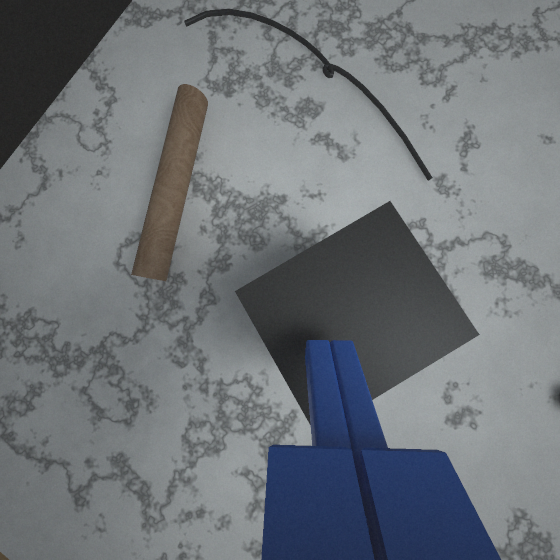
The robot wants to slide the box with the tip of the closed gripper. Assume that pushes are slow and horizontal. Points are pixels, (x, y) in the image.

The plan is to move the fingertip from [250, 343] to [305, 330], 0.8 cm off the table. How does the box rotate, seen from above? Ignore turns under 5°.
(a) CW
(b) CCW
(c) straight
b
